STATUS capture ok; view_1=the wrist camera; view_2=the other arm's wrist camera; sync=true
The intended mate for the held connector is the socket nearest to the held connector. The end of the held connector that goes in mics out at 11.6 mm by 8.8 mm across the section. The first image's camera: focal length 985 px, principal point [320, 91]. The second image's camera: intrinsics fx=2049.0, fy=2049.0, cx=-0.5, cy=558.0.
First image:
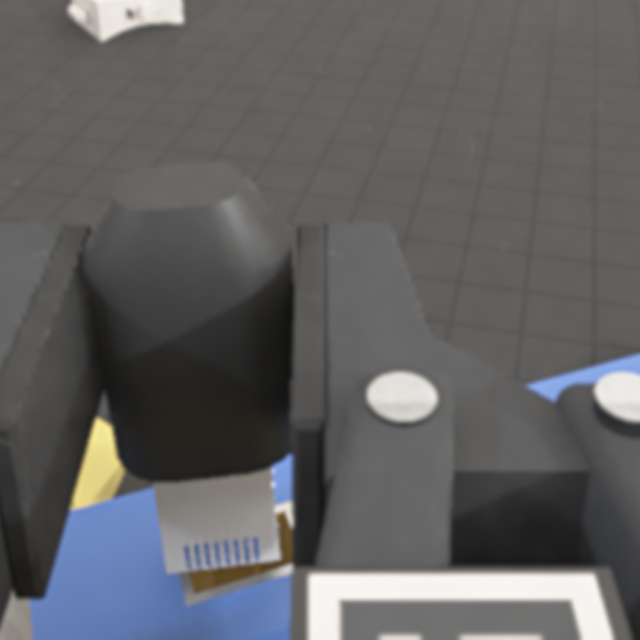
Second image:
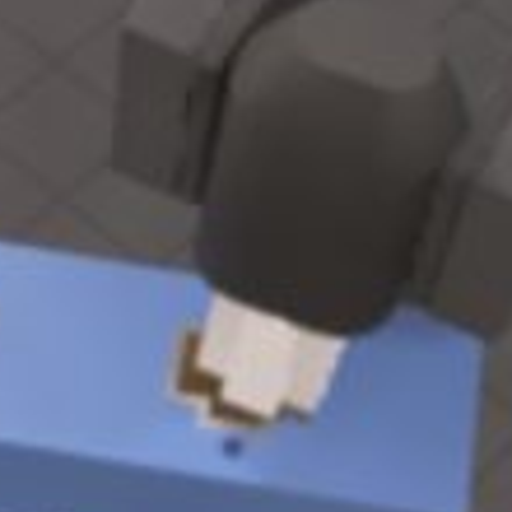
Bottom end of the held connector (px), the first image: [223, 541]
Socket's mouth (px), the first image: [241, 551]
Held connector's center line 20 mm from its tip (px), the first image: [205, 396]
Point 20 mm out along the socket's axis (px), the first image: [232, 407]
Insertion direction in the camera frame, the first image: [0.01, 0.91, 0.42]
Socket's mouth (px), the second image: [243, 372]
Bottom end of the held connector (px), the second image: [266, 363]
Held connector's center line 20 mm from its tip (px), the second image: [306, 235]
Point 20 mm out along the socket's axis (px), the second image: [273, 244]
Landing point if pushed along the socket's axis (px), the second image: [263, 376]
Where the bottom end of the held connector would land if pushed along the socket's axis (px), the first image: [224, 555]
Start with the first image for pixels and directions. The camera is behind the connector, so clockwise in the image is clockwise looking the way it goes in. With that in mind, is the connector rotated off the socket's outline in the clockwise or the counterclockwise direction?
It's rotated off in the clockwise direction.
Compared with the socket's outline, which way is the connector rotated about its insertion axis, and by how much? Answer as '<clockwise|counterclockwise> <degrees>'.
clockwise 13.3
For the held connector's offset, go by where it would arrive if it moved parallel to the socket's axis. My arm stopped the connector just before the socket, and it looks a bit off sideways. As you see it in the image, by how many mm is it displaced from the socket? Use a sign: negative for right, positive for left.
+2 mm
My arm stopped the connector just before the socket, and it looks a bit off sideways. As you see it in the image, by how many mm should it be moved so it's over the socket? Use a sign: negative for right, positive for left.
-2 mm
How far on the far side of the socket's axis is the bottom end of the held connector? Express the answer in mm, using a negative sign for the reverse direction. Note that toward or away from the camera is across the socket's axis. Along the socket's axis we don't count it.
0
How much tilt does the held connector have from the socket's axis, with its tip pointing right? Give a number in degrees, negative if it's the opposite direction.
1.8
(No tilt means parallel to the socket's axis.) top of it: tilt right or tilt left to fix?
right
